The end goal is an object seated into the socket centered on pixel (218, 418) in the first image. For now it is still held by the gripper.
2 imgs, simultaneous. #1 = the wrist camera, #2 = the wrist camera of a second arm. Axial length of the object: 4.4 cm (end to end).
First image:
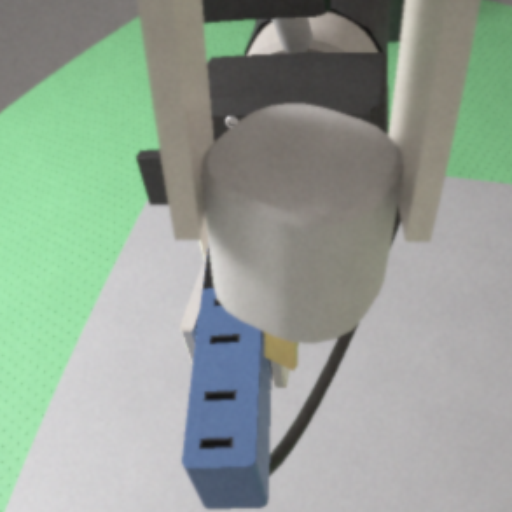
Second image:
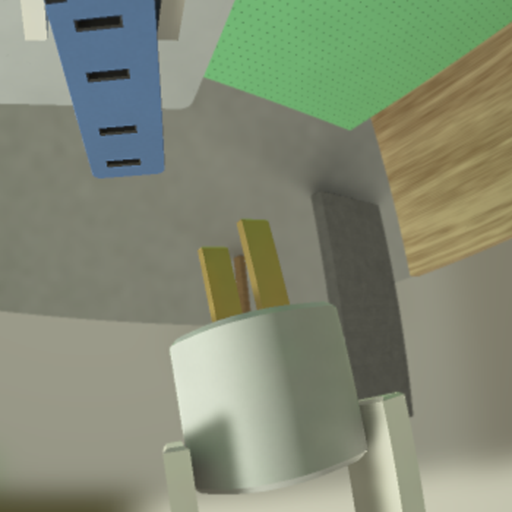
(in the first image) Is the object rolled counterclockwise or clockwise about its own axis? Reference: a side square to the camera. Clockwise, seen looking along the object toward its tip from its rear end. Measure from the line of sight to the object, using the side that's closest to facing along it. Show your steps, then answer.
Across its tip, its midline runs from [284, 333] to [312, 346]
Square to the camera, that would run from [281, 339] to [314, 340]
So it's rolled about 29° clockwise
=> clockwise
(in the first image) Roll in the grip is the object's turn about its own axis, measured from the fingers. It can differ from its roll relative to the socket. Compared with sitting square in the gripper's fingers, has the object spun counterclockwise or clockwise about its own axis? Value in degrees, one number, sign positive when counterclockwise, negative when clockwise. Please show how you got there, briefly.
Across its tip, its midline runs from [284, 333] to [312, 346]
Square in the fingers, that would run from [281, 339] to [314, 339]
So it's rolled about 30° clockwise
=> -30
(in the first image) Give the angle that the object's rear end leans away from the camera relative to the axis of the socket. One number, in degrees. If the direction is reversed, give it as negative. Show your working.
If it were straight, the object would be seen about 40° from end-on
It's seen about 37° from end-on
Its rear end leans 40 - 37 = 3° towards the camera, so its tip points away from the camera
=> -3
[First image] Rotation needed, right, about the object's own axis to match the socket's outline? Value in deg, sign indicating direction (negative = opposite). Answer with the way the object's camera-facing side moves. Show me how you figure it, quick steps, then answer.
Across its tip, its midline runs from [284, 333] to [312, 346]
Matched to the socket, that would run from [281, 339] to [314, 339]
So it's rolled about 30° left
=> 30
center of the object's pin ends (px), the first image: [298, 339]
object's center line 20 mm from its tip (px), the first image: [300, 269]
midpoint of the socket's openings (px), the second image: [121, 147]
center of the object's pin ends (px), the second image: [231, 234]
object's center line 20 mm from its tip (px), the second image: [255, 339]
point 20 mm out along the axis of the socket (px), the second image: [124, 235]
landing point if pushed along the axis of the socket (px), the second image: [216, 132]
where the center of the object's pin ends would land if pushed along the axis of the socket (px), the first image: [306, 404]
